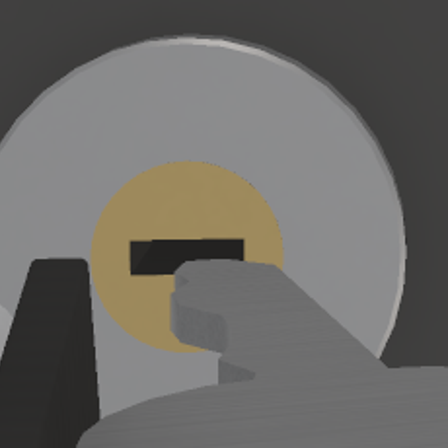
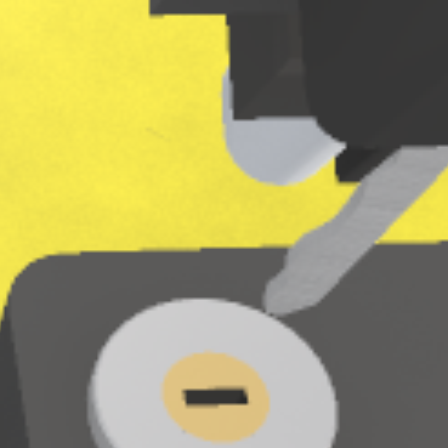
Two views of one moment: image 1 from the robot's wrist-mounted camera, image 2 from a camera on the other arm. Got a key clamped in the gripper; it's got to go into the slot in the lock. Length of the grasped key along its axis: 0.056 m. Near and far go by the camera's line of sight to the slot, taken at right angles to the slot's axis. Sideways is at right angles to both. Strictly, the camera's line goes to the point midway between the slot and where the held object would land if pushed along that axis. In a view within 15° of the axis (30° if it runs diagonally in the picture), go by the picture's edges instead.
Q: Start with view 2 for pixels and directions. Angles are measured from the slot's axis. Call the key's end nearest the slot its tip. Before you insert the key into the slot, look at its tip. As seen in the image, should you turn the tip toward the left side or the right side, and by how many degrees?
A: The right side, 13 degrees
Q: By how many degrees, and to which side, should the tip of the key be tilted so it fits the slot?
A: 13° to the right
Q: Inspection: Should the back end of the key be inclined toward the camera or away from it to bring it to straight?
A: The back end should be inclined 7° toward the camera.
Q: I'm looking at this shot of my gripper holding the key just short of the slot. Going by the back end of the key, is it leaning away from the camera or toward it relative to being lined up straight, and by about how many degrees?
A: Away from the camera, 7°
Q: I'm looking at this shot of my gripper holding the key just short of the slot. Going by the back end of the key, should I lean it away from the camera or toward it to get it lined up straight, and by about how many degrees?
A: Toward the camera, 7°
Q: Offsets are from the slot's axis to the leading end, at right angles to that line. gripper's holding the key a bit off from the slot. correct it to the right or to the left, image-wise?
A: to the left
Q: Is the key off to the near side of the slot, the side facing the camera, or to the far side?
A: far
